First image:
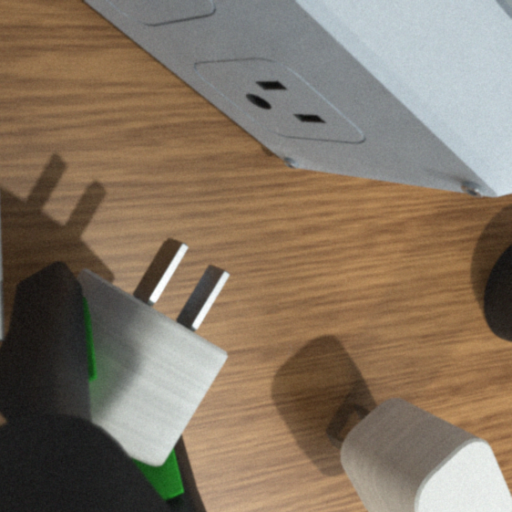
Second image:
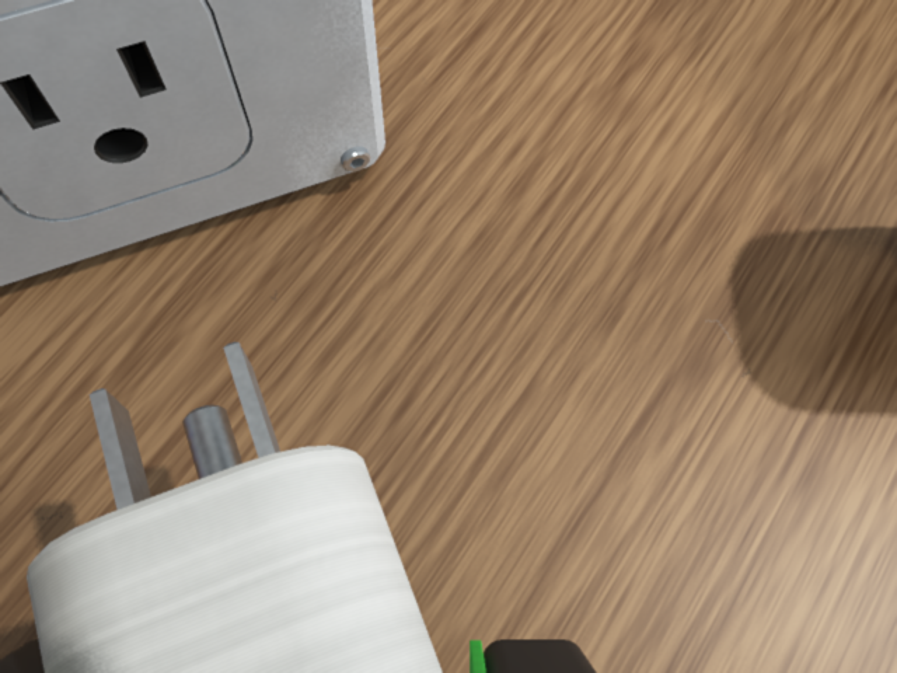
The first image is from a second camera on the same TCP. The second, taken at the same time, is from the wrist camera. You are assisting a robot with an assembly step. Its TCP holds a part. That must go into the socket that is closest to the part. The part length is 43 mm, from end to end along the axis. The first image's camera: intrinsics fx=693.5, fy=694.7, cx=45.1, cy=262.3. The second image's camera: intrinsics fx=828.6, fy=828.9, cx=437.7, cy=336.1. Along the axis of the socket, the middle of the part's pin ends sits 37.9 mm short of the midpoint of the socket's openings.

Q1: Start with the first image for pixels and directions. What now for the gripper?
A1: It's lined up and straight, so push it straight in.
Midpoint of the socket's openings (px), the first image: (274, 102)
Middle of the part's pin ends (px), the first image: (187, 249)
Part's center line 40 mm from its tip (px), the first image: (95, 403)
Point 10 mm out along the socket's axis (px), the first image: (251, 140)
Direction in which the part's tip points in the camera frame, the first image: [0.51, -0.86, -0.02]
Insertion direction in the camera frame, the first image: [0.51, -0.86, -0.02]
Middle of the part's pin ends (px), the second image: (188, 394)
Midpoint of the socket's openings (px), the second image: (104, 115)
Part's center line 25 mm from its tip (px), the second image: (259, 635)
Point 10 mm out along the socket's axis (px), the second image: (122, 181)
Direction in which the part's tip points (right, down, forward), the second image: [-0.37, -0.85, 0.37]
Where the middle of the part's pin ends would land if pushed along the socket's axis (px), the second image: (107, 115)
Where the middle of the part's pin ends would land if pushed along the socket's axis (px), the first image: (275, 102)
